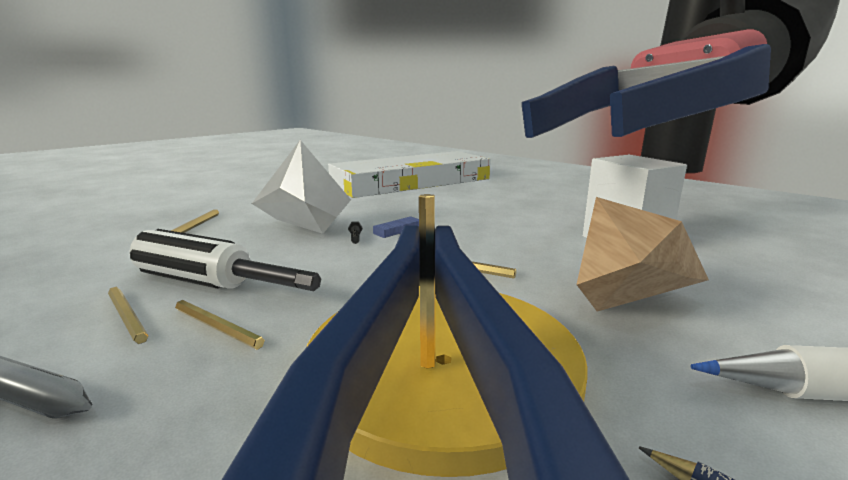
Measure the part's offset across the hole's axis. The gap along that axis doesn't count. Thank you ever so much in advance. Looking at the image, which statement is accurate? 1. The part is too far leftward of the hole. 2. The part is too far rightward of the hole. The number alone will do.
1

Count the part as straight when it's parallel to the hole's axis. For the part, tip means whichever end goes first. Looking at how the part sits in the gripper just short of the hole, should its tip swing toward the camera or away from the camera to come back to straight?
Its tip should swing 5° away from the camera.

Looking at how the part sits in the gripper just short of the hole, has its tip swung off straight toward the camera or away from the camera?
Its tip has swung 5° toward the camera.

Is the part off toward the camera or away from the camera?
toward the camera
